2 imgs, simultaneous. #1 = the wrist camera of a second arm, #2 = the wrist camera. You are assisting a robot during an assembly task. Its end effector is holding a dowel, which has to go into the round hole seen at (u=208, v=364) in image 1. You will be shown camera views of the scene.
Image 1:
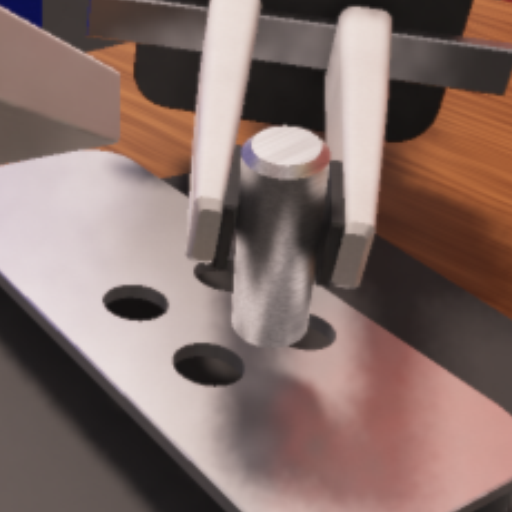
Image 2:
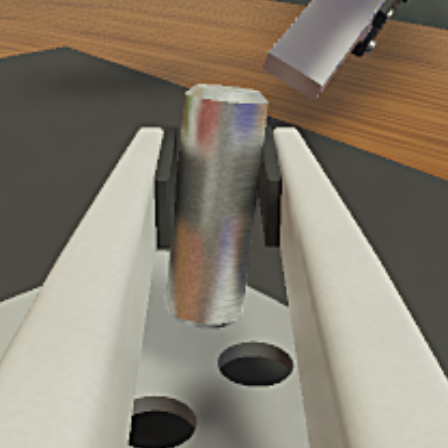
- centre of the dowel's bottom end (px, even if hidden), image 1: (269, 326)
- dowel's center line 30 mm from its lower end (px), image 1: (282, 191)
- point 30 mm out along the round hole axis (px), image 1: (231, 221)
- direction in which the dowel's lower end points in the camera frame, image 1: [0.08, 0.72, 0.69]
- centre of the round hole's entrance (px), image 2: (255, 363)
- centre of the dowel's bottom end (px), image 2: (202, 316)
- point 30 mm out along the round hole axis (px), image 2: (264, 210)
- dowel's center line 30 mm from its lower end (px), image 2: (221, 141)
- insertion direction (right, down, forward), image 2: [-0.03, 0.92, 0.38]
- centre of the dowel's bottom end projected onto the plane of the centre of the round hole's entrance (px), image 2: (201, 363)
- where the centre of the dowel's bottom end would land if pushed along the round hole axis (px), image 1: (259, 371)

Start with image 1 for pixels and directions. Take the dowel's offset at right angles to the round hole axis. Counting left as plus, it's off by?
-9.5 mm

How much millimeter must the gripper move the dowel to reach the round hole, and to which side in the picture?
9.5 mm to the left

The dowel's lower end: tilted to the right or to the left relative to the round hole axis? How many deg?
right, 5 deg

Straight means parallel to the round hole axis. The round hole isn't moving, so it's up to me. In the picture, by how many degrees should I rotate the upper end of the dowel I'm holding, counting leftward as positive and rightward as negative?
-5°

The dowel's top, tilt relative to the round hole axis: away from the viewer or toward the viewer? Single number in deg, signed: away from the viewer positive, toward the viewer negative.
-11

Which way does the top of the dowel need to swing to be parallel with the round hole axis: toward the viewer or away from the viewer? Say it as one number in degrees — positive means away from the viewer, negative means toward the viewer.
11

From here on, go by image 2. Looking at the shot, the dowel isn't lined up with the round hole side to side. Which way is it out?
Left
